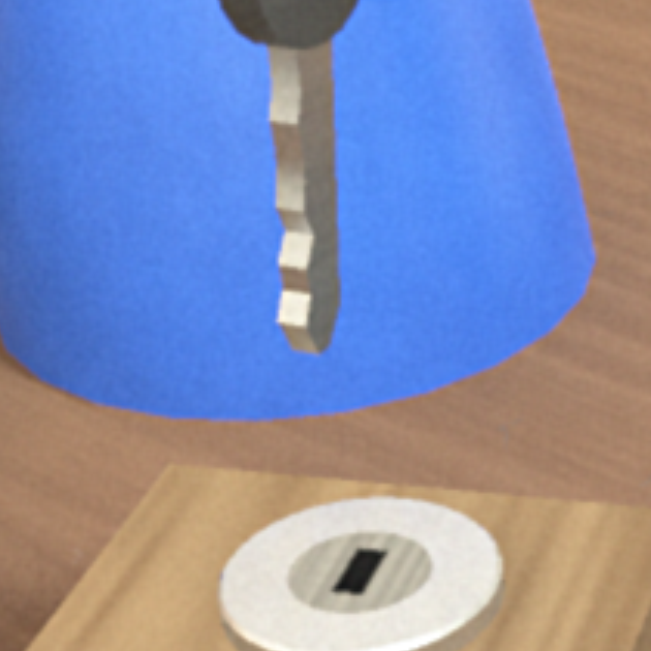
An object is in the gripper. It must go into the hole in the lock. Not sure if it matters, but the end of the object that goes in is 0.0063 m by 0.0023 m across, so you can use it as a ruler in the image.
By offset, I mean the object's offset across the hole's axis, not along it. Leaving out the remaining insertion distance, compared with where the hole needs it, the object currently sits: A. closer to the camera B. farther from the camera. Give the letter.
A
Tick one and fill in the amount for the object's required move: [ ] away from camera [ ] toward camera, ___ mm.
Away from camera, 1 mm
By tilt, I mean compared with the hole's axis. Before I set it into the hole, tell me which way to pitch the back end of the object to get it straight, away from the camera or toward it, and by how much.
Toward the camera by 8°
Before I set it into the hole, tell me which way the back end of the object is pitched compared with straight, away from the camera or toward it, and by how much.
Away from the camera by 8°
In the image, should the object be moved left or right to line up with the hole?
Right
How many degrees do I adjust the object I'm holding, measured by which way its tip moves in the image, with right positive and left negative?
7°
